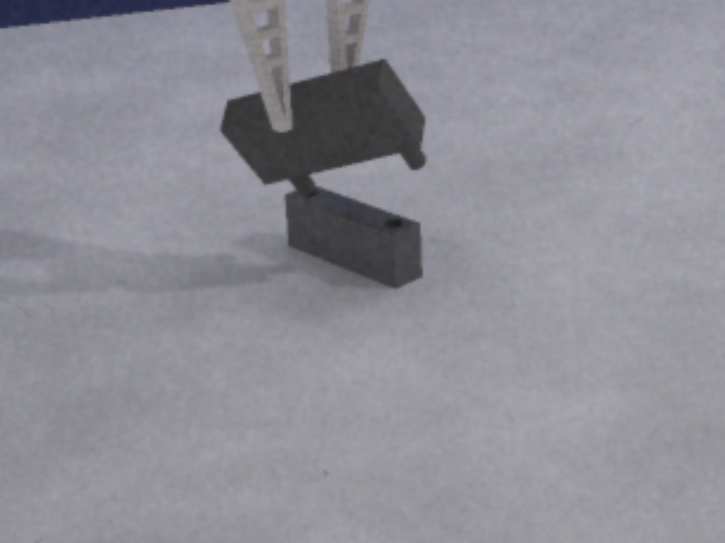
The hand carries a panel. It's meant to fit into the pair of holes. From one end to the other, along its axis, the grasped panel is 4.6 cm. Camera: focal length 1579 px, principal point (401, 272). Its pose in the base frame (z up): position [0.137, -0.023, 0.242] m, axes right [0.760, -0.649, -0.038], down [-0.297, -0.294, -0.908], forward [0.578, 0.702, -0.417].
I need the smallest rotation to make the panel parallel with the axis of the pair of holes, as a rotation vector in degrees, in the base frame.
[-2, 35, 0]
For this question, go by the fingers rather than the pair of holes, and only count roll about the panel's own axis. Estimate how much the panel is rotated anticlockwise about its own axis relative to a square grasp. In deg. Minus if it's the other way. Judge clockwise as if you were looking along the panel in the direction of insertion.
31
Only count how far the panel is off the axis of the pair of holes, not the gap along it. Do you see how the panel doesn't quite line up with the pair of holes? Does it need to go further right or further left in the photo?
It needs to go further left.
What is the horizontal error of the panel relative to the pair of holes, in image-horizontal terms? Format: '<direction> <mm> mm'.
right 4.9 mm
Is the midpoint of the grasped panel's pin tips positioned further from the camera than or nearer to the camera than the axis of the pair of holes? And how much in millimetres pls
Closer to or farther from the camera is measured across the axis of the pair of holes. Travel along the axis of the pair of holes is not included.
Can't tell exactly from this view: probably between 14.0 mm nearer and 4.0 mm nearer. A closer look or another angle would help.
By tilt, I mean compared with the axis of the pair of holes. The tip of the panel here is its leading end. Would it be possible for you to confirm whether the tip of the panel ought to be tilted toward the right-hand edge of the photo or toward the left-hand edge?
It ought to be tilted toward the left-hand edge.
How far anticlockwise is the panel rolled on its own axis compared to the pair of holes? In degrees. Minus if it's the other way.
31
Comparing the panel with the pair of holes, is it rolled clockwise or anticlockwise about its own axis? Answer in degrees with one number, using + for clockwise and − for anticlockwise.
-31
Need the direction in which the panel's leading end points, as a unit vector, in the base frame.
[0.57, 0.03, -0.82]
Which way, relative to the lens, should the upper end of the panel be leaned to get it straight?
Away from the lens
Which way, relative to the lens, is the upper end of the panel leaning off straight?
Toward the lens
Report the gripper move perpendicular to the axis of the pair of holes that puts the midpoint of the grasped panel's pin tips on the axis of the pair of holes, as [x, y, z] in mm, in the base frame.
[-0.3, 7.7, 0.0]
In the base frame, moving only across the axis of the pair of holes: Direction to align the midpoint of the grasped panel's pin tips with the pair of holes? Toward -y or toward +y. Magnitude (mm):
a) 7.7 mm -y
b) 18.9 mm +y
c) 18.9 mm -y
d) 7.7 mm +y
d
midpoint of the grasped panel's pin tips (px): (362, 176)
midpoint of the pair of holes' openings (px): (350, 207)
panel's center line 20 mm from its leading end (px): (336, 141)
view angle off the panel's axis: 50 deg
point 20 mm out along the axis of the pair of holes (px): (347, 156)
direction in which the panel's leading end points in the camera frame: [0.44, 0.57, 0.69]
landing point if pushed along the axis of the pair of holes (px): (364, 213)
